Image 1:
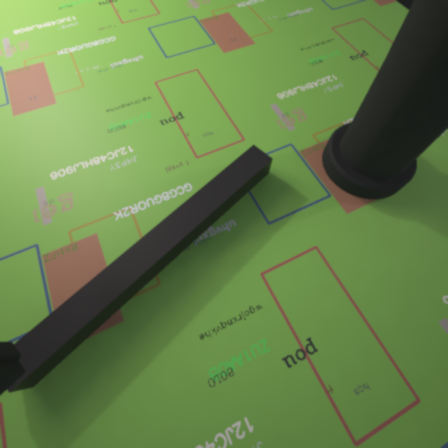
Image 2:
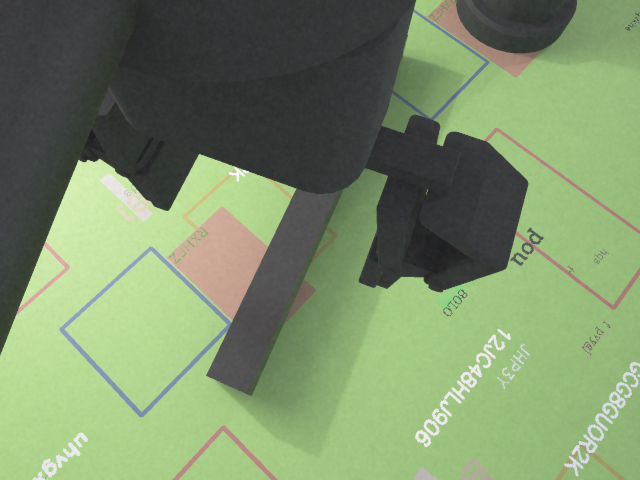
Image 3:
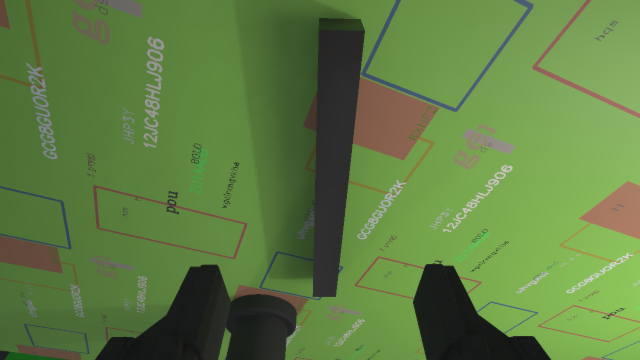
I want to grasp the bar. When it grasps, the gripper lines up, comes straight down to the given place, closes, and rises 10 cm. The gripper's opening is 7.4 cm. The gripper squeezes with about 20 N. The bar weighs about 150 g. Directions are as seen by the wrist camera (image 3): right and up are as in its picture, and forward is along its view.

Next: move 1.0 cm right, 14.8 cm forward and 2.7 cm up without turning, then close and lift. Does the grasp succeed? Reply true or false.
true
